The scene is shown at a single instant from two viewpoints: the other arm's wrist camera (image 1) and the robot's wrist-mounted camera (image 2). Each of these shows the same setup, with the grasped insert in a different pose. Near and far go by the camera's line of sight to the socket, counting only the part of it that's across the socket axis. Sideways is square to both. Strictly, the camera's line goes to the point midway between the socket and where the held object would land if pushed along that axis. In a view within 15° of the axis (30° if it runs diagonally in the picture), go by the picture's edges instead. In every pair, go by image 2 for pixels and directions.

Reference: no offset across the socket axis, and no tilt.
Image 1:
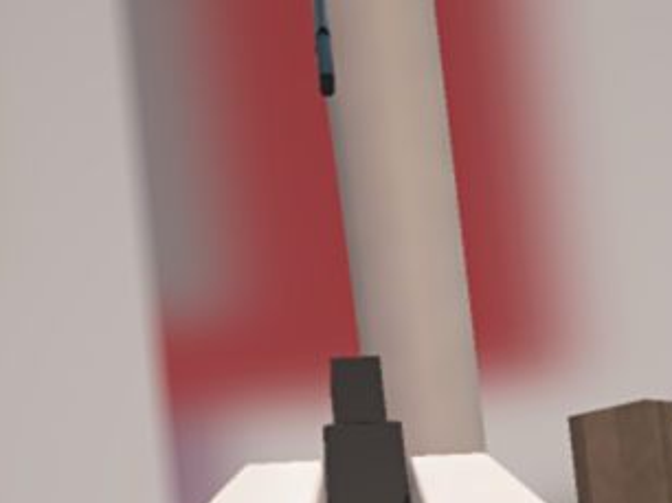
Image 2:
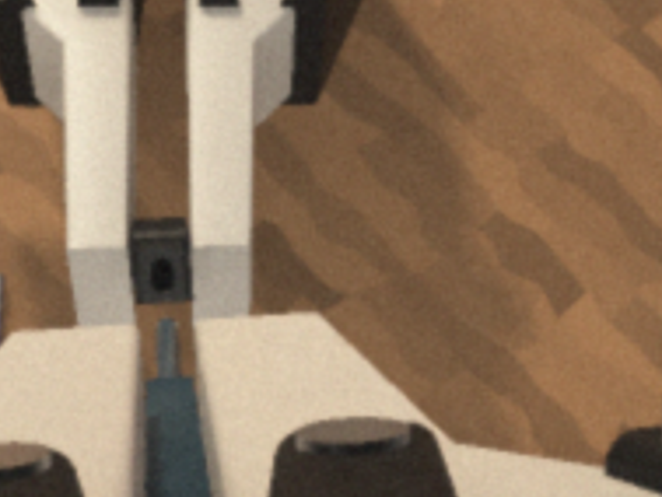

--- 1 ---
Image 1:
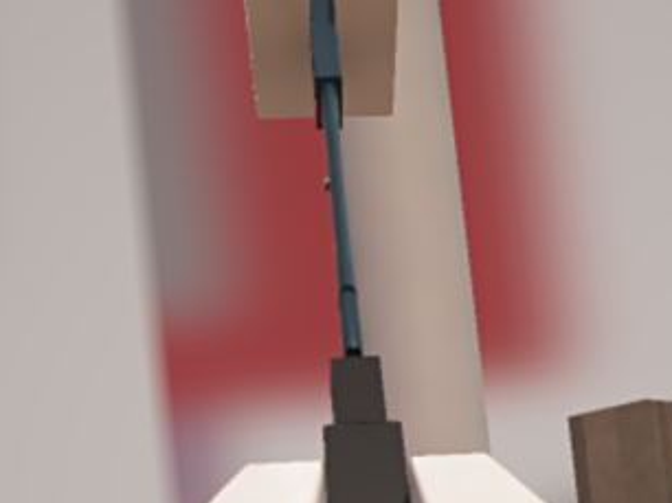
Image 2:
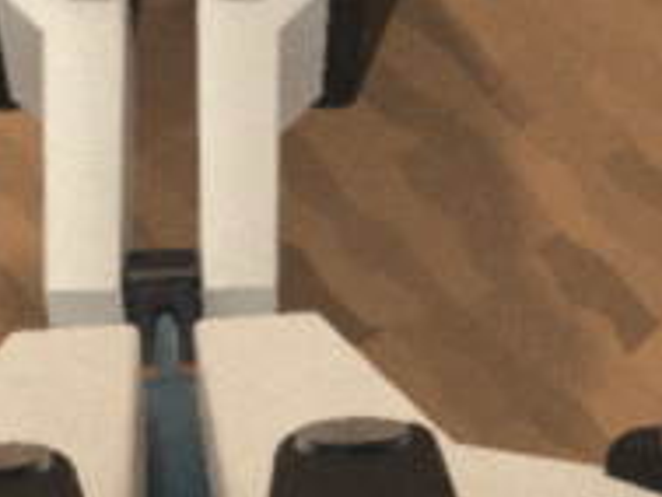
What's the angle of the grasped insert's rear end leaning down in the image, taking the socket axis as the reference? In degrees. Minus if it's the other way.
0
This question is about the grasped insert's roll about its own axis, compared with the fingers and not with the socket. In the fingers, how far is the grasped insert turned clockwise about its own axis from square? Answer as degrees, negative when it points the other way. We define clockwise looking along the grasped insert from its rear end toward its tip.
0
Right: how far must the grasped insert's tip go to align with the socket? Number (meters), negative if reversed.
0.000
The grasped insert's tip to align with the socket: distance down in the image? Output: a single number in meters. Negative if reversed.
0.000
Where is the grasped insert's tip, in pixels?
(166, 332)
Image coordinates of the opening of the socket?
(166, 330)
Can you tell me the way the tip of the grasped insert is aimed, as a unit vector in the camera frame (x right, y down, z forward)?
[-0.11, -0.20, 0.97]
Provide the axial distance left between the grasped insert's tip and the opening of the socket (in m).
0.003

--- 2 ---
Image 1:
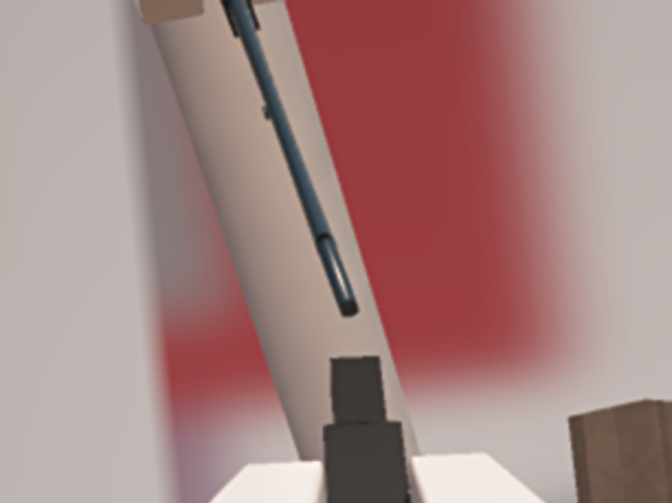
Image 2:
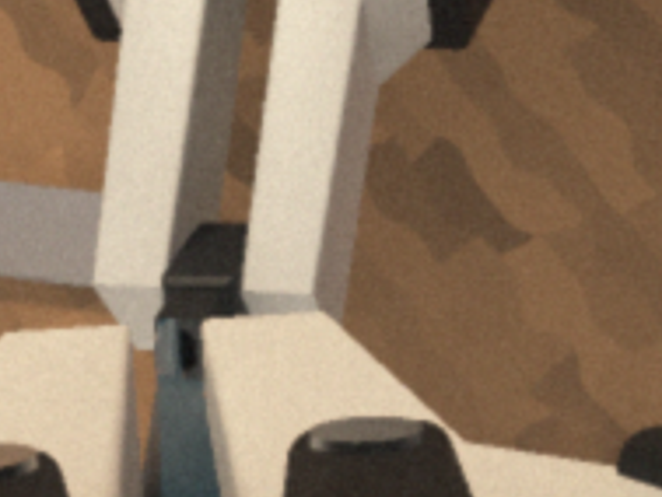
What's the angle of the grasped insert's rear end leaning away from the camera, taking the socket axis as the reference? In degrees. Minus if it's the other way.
-17
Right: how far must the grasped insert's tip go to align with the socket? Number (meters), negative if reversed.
0.002
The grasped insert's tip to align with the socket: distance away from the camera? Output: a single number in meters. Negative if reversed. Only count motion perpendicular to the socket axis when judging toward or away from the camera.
0.004
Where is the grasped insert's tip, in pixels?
(166, 336)
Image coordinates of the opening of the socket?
(182, 351)
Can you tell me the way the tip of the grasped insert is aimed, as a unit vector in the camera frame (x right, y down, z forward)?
[-0.11, -0.19, 0.97]
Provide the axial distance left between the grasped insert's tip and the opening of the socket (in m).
0.007

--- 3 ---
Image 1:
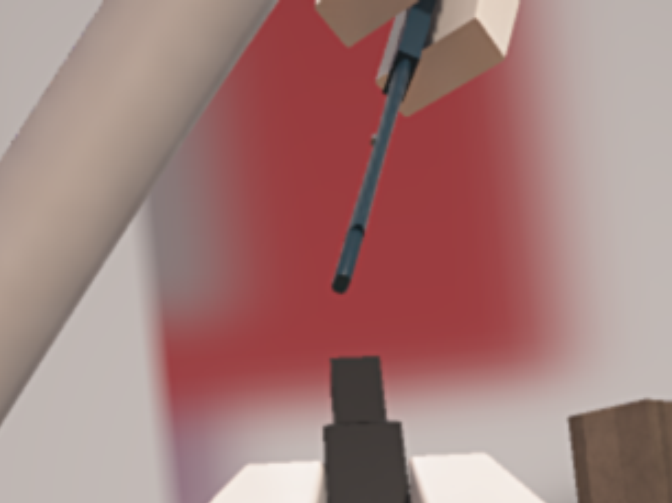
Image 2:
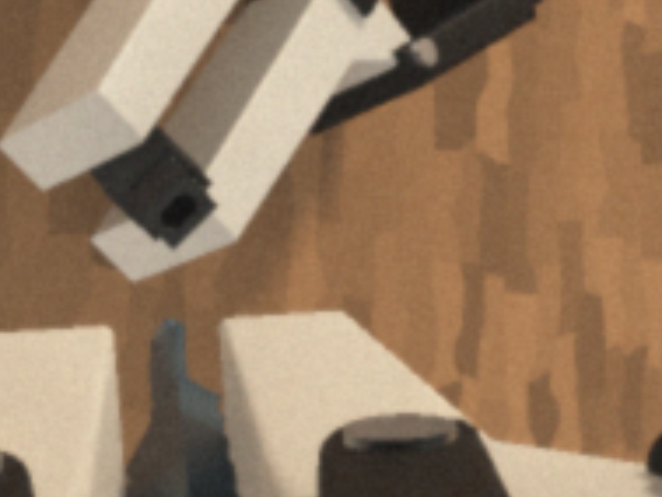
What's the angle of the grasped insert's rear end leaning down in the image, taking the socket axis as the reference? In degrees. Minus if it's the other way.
-11
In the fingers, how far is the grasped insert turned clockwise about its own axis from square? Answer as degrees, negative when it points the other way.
32
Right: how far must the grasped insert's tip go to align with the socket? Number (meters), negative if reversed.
0.008
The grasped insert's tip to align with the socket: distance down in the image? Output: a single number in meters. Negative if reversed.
-0.007
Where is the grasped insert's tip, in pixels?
(166, 337)
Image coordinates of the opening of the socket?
(179, 212)
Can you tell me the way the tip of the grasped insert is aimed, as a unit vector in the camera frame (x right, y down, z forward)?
[-0.11, -0.19, 0.97]
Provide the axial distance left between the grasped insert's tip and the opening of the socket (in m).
0.025

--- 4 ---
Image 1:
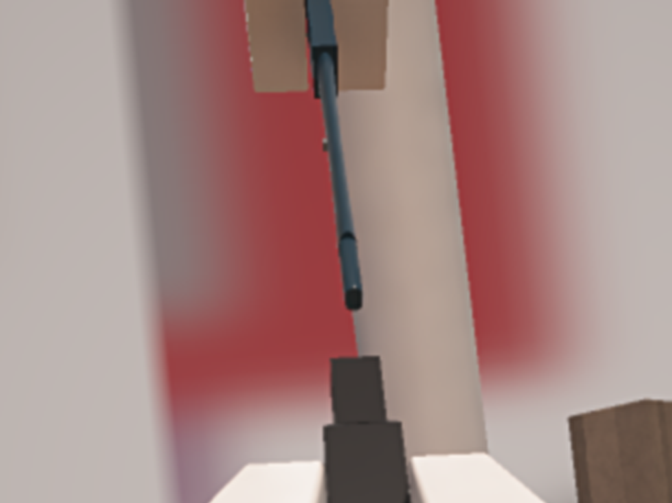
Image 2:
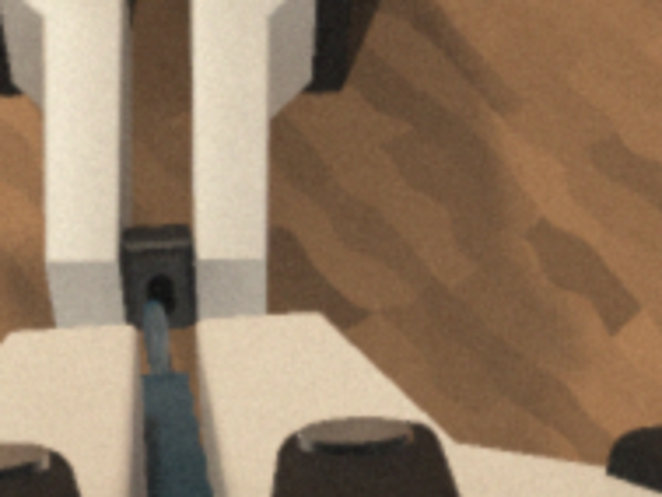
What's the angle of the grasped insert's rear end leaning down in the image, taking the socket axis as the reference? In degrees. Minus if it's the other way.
2
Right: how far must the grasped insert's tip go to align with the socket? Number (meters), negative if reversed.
0.001
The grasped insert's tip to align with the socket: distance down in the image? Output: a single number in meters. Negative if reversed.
-0.001
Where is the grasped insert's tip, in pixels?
(154, 320)
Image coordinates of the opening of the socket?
(161, 296)
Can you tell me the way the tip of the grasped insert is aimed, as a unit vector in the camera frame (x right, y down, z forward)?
[-0.13, -0.22, 0.97]
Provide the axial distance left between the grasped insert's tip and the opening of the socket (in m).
0.014
